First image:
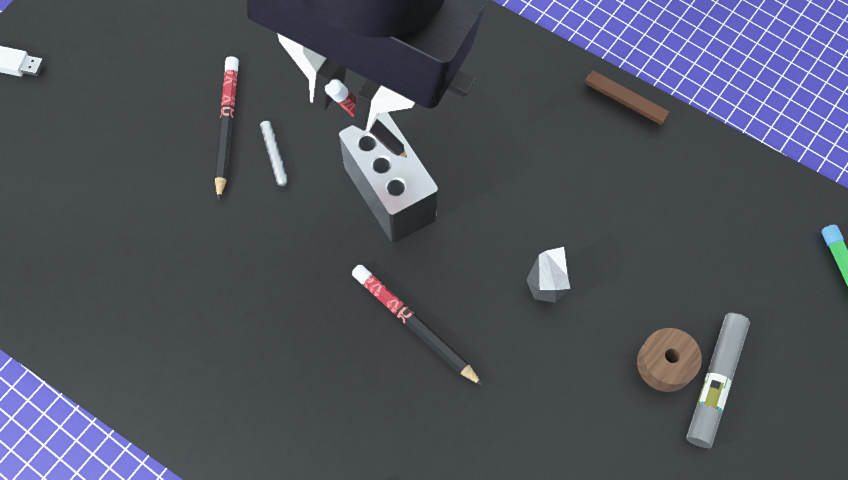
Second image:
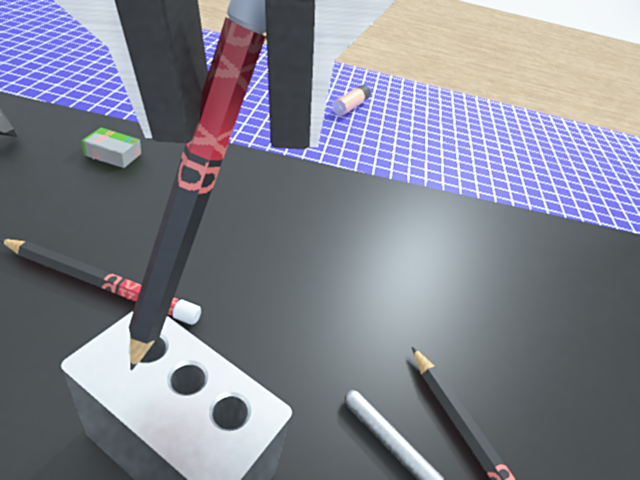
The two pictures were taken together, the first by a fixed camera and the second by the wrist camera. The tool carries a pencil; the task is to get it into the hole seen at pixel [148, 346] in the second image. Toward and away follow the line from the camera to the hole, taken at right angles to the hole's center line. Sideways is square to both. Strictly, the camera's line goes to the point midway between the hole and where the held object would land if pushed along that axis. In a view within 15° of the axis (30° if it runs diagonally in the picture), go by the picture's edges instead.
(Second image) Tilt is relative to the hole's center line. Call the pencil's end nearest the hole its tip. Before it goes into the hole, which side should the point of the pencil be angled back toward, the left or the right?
It should be angled back toward the right.

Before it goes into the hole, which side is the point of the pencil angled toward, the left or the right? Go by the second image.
It's angled toward the left.

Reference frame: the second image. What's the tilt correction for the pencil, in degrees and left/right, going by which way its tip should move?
19° right

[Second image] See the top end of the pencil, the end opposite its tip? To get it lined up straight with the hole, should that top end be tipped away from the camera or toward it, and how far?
Toward the camera, 8 degrees.

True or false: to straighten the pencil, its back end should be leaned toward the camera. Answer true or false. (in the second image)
true

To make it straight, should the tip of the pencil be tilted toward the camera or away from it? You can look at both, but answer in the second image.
The tip should be tilted 8° away from the camera.

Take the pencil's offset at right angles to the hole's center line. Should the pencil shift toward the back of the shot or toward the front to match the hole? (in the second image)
Toward the back

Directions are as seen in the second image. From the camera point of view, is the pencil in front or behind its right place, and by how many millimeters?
In front, 15 mm

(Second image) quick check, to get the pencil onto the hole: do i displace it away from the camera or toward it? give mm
away from the camera, 15 mm

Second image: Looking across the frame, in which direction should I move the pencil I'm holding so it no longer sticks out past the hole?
To the right.
